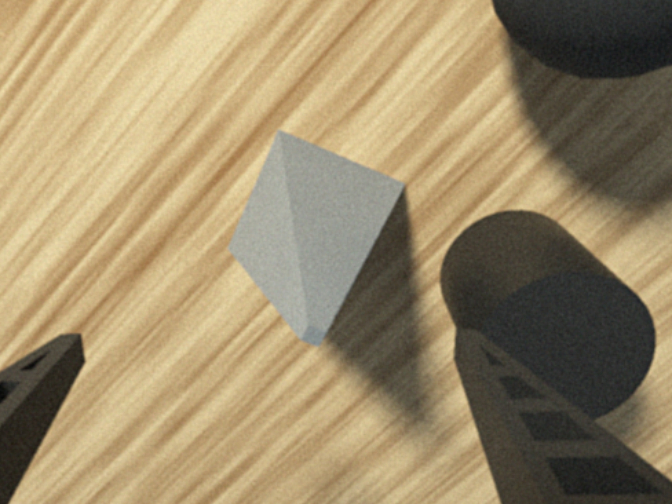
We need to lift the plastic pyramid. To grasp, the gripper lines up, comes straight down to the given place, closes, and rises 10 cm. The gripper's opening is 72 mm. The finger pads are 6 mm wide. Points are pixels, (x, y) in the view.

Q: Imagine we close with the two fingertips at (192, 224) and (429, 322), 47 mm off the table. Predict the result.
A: It's held firmly, and lifts cleanly.
